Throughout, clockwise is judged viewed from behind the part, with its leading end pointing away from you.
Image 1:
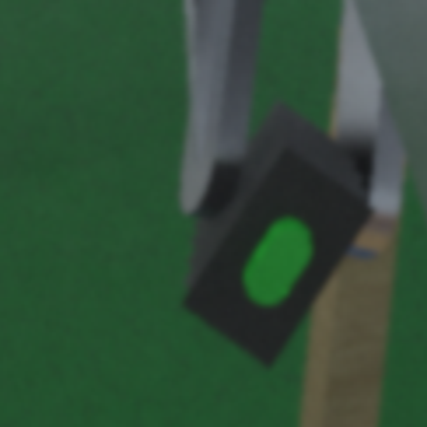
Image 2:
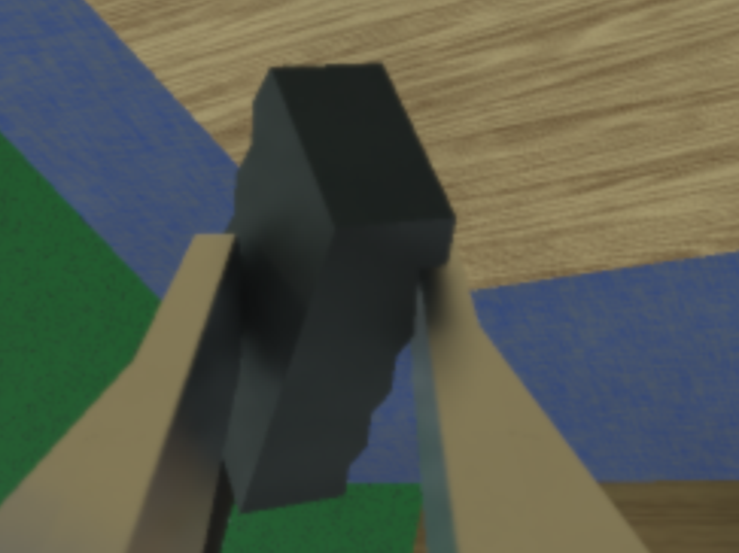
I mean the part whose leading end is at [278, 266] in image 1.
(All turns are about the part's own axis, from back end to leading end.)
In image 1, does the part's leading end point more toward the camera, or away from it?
toward
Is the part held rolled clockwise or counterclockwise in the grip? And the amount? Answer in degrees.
counterclockwise, 19°
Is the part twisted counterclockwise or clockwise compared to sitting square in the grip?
counterclockwise
